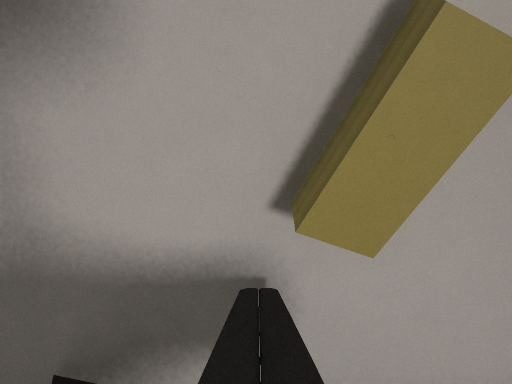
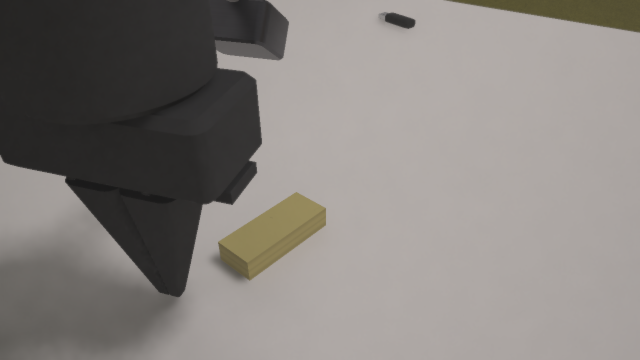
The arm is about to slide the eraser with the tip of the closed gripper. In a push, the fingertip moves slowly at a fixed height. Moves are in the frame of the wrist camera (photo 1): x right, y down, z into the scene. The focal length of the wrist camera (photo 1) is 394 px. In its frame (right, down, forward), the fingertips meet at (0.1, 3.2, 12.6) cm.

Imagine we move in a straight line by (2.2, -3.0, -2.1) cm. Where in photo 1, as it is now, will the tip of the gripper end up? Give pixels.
(342, 200)

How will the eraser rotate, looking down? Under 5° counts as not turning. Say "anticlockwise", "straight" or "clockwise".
straight
